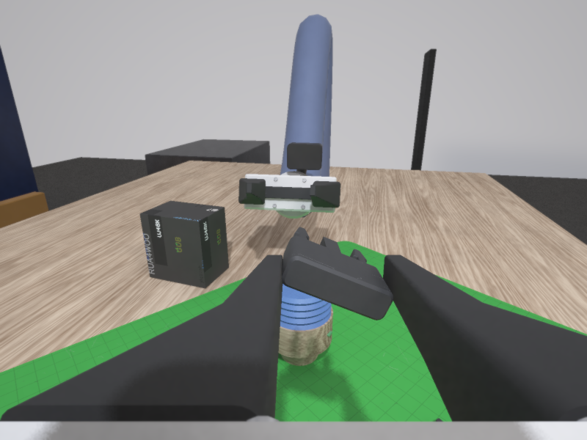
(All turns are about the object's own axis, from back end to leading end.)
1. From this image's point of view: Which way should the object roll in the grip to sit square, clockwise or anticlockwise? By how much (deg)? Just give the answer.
anticlockwise, 23 degrees
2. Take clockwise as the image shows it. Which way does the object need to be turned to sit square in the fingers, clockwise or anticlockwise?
anticlockwise
